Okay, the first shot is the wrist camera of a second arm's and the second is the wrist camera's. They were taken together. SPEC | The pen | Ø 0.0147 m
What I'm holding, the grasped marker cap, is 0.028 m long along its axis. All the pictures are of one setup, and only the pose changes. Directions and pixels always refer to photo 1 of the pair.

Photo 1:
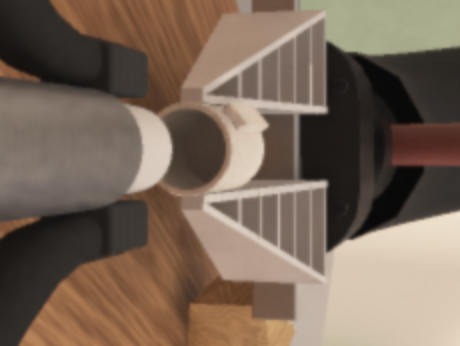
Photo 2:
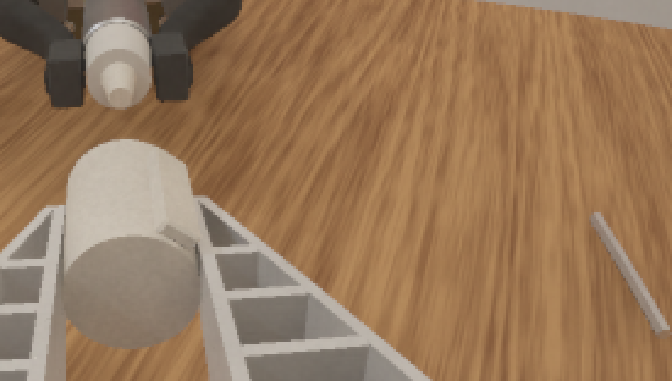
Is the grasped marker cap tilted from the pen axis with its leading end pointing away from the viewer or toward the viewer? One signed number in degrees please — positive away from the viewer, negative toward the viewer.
-1
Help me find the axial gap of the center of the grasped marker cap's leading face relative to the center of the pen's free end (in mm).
29.6

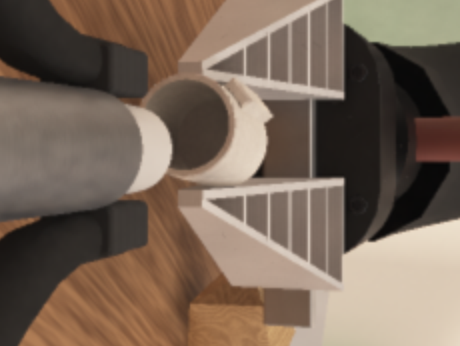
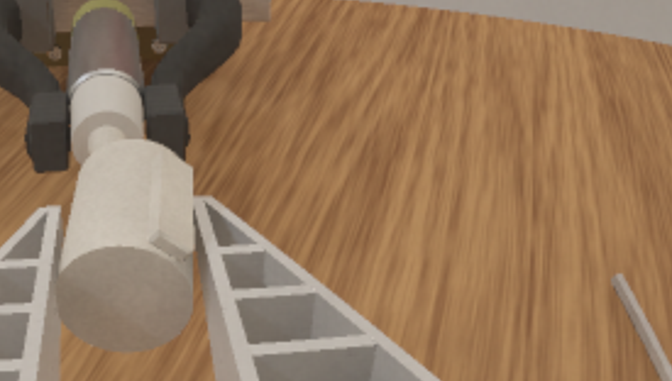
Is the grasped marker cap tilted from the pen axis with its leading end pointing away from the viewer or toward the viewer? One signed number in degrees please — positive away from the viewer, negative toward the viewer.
-3
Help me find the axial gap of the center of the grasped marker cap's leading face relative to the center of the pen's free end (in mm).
9.7

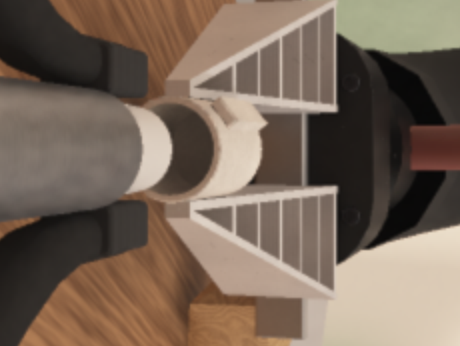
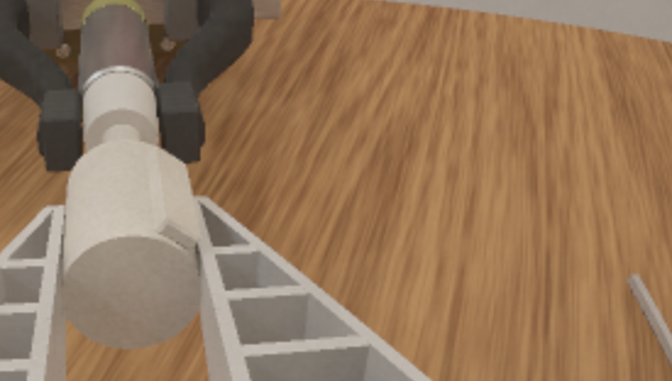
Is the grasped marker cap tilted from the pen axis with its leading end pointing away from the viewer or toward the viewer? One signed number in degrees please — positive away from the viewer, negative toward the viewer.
0
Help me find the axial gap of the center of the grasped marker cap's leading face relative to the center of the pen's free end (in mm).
6.9

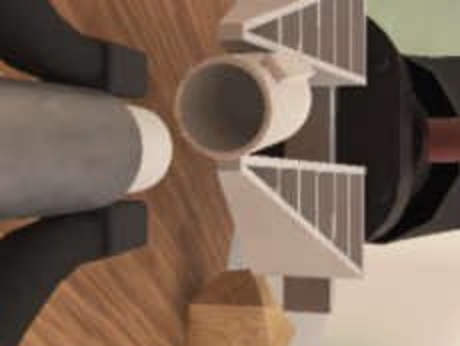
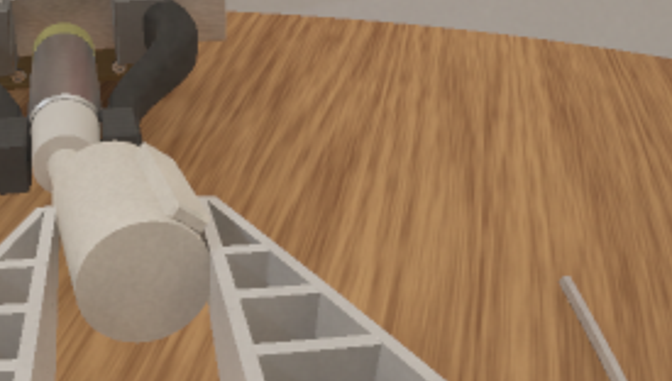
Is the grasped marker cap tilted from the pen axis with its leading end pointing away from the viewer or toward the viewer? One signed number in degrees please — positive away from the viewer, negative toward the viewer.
2
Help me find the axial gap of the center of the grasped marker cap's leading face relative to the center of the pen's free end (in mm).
14.9
